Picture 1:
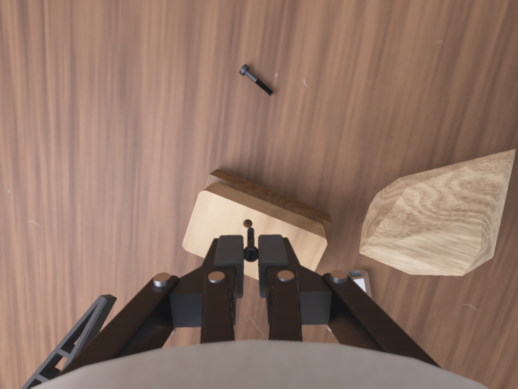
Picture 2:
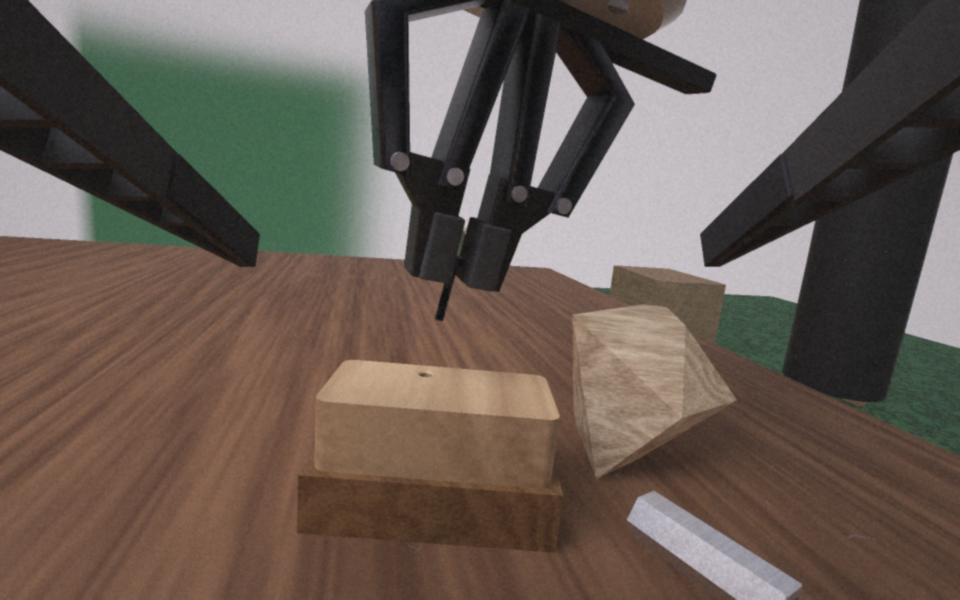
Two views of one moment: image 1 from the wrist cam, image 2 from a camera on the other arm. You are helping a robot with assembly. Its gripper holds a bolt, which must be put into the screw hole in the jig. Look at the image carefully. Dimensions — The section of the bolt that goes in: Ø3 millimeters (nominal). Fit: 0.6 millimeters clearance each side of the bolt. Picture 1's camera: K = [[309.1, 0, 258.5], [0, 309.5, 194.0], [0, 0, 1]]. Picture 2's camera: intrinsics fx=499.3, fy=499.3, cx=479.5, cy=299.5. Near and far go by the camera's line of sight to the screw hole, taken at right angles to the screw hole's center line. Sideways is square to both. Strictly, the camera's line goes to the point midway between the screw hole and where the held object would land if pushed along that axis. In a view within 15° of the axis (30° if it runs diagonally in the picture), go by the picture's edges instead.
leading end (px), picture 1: [250, 230]
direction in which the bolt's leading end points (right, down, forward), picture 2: [-0.26, 0.94, 0.24]
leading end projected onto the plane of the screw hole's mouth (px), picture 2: [435, 370]

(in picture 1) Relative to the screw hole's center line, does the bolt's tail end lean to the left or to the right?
right
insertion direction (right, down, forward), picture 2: [-0.09, 0.97, 0.21]
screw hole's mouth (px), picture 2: [426, 374]
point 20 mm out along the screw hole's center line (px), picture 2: [430, 311]
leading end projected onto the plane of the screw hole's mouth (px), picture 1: [256, 217]
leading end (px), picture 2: [439, 319]

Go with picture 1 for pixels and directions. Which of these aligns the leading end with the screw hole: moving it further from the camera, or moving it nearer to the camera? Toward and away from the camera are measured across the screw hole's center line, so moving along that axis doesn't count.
further

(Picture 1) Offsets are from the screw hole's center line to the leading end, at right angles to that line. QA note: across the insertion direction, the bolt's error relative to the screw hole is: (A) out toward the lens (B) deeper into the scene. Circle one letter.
A
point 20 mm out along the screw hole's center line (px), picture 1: [240, 239]
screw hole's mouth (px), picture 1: [248, 223]
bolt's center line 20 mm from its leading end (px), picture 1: [250, 254]
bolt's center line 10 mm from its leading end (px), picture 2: [446, 289]

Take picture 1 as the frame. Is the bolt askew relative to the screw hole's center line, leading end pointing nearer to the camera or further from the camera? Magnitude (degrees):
nearer, 2°
